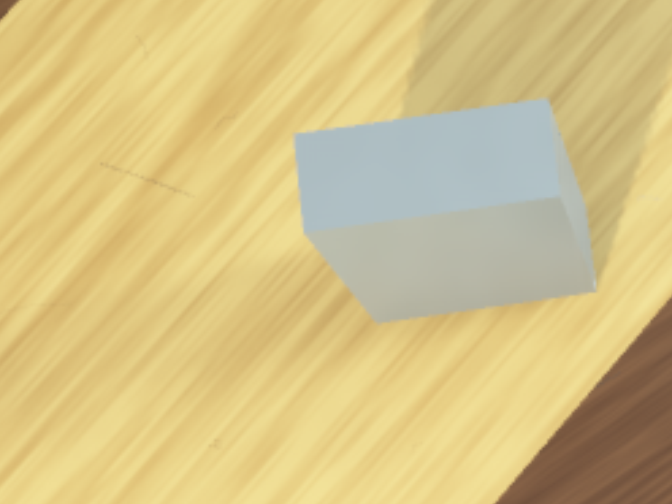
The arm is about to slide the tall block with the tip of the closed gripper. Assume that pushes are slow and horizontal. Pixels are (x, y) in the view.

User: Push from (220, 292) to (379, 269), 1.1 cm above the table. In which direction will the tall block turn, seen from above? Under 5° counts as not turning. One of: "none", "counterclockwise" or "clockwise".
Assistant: none
